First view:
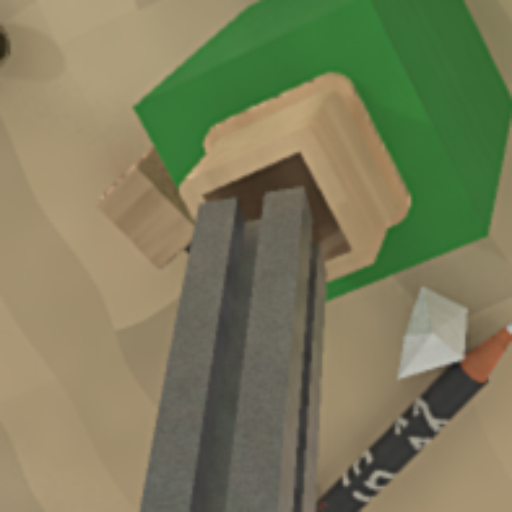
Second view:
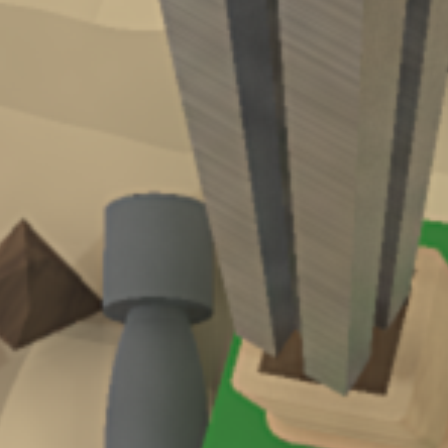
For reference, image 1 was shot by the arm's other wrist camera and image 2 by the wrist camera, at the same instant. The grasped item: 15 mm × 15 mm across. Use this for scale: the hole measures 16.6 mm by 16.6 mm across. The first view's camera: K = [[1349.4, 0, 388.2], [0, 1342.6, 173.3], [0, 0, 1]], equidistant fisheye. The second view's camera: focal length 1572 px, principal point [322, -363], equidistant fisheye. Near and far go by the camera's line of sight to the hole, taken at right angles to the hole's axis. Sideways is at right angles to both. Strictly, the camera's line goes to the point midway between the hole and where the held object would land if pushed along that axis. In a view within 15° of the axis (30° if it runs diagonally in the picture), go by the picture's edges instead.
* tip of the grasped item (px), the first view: [263, 238]
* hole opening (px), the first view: [276, 222]
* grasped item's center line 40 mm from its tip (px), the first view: [240, 430]
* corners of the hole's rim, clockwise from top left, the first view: [201, 195], [300, 151], [352, 250], [254, 291]
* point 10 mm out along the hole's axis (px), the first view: [261, 248]
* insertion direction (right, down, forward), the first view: [0.14, -0.33, 0.93]
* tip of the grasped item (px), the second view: [323, 314]
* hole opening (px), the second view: [336, 321]
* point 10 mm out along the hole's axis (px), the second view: [314, 299]
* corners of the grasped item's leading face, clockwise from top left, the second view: [301, 234], [409, 293], [345, 397], [236, 334]
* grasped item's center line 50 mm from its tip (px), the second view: [321, 182]
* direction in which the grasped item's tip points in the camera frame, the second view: [0.00, 0.63, 0.78]
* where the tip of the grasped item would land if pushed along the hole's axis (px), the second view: [335, 326]
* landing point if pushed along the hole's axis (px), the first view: [272, 224]
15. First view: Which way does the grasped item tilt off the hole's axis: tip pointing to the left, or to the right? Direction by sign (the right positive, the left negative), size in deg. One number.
-14
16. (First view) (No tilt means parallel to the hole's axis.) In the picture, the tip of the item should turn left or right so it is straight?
right
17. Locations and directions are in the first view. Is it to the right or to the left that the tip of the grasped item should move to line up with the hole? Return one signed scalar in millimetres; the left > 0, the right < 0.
0
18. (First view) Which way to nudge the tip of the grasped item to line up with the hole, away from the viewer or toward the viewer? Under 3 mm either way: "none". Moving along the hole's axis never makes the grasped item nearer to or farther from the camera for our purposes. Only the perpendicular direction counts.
none
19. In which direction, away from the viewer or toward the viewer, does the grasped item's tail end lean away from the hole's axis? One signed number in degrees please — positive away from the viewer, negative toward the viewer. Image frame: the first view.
7
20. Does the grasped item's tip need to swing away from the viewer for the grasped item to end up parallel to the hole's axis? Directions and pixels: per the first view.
yes
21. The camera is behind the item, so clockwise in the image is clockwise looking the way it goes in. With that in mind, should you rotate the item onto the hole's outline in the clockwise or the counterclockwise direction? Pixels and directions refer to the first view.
Rotate it in the counterclockwise direction.
